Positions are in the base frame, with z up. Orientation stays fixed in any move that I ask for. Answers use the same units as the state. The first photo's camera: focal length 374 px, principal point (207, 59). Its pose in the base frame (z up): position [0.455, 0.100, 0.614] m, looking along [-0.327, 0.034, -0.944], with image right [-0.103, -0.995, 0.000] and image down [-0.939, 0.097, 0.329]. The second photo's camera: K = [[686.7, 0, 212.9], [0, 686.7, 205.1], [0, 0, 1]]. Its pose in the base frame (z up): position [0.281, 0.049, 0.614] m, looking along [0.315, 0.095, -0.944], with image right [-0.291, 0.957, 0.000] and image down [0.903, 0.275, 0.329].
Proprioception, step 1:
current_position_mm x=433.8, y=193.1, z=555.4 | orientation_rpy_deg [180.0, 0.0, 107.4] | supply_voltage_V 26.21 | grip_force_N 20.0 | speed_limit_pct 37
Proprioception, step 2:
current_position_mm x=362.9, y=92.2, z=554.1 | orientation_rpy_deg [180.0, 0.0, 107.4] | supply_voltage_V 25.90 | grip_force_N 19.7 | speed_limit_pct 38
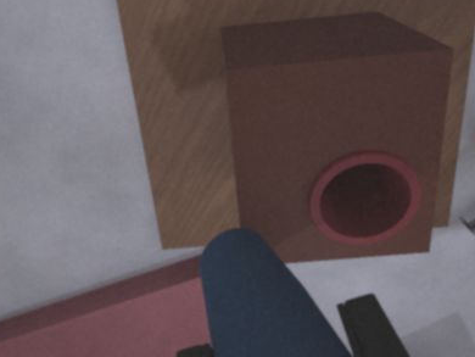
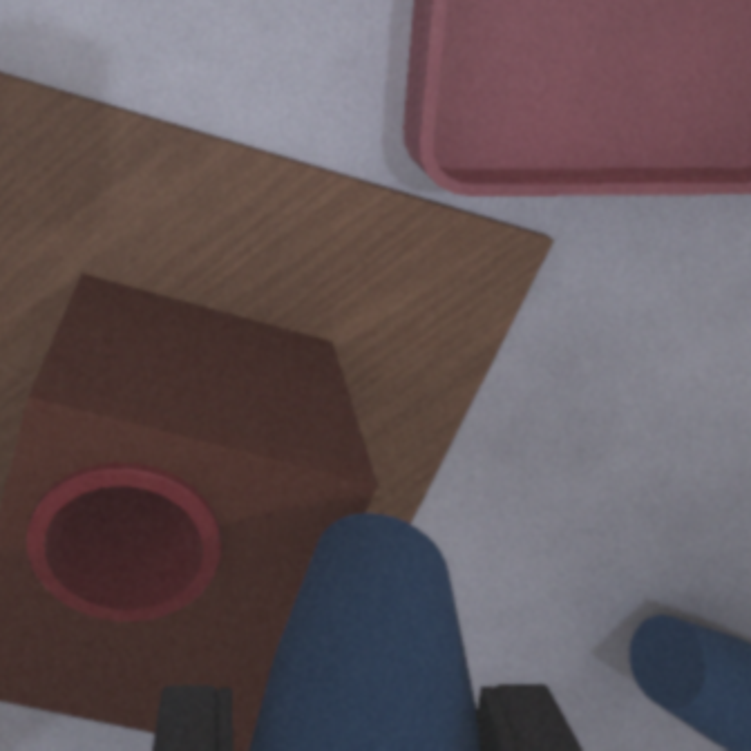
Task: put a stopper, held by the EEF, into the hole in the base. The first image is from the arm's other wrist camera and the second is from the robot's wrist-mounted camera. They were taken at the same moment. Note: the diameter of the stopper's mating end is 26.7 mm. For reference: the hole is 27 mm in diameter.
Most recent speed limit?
38%

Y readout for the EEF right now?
92.2 mm

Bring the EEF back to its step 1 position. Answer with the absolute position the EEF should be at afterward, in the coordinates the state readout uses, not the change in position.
x=433.8, y=193.1, z=555.4

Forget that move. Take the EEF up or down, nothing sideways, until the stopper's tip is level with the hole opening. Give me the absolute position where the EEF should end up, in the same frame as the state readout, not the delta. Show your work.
Now at x=362.9, y=92.2, z=554.1
Move by x=0.0, y=0.0, z=-4.3
x: 362.9 + 0.0 = 362.9
y: 92.2 + 0.0 = 92.2
z: 554.1 - 4.3 = 549.8
=> x=362.9, y=92.2, z=549.8

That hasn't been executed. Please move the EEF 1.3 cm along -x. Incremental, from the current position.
x=-13.0, y=0.0, z=0.0
